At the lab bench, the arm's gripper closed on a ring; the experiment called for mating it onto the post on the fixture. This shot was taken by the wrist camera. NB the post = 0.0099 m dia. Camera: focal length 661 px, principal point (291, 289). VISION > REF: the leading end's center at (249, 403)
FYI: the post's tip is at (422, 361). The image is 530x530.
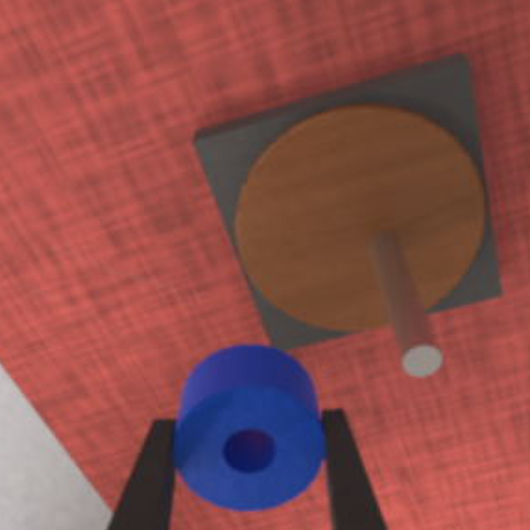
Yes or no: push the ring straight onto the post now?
No. Swing the ring's tail end 3° left and 9° farther from the camera, pivoting on its leading end. Shift the ring 42 mm right and 9 mm farther from the camera. Then push it straight on.
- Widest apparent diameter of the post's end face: 40 px
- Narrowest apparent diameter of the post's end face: 30 px
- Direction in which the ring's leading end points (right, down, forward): [-0.06, -0.39, 0.92]
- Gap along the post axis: 17 mm
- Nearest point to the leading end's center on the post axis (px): (436, 407)
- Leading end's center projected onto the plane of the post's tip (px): (250, 357)
